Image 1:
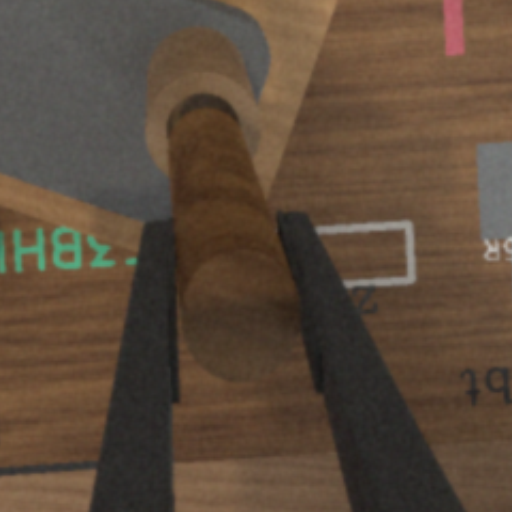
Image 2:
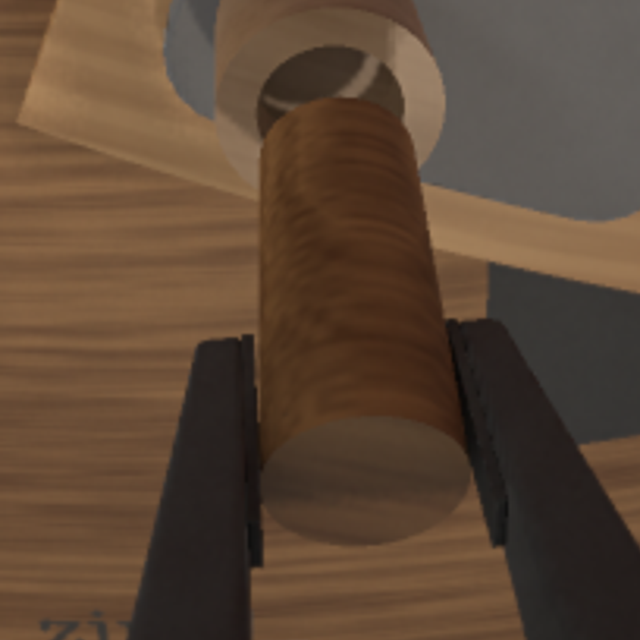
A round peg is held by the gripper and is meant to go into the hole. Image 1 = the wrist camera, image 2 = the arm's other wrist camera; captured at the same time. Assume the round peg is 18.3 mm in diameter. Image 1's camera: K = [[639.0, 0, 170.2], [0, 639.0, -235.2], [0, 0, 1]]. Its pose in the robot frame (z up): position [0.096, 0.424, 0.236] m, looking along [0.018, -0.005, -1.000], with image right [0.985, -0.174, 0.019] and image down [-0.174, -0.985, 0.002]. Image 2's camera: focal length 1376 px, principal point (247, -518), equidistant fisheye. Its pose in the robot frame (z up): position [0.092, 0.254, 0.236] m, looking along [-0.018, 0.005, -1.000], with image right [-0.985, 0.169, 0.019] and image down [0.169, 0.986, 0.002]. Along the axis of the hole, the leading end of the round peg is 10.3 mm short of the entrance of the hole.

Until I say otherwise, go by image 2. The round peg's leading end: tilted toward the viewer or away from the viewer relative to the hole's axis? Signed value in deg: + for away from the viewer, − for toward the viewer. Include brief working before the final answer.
If it were straight, the round peg would be seen about 29° from end-on
It's seen about 35° from end-on
Its back end leans 35 - 29 = 6° away from the viewer, so its leading end points toward the viewer
=> -6

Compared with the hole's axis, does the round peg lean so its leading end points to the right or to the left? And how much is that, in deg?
3° right

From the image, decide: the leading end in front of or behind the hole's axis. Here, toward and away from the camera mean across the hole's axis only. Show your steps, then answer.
Image 2: leading end at (337, 160), hole at (330, 112)
Image 1: leading end at (206, 149), hole at (203, 130)
Let g be the gap along the axis, d the offset away from image 2's camera, and s the offset to the right in image 2
s ≈ -0.2 mm
In image 2 it looks 5.9 mm out along the axis: 0.45 g + 0.89 d = 5.9
In image 1 it looks 3.9 mm out along the axis: 0.5 g - 0.86 d + 0.04 s = 3.9
Solving: g = 10.3 mm, d = 1.4 mm
=> behind
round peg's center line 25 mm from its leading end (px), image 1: (219, 211)
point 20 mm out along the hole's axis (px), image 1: (209, 183)
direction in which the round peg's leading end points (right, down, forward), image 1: [-0.05, 0.12, 0.99]
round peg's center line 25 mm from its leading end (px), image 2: (349, 294)
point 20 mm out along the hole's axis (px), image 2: (344, 189)
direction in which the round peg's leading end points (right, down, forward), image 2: [0.01, -0.12, 0.99]
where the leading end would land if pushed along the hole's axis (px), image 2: (330, 122)
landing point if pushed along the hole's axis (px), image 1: (203, 124)

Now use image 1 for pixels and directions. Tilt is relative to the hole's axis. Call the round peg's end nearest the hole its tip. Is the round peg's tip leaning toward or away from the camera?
It's leaning away from the camera.

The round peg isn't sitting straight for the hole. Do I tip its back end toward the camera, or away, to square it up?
Away
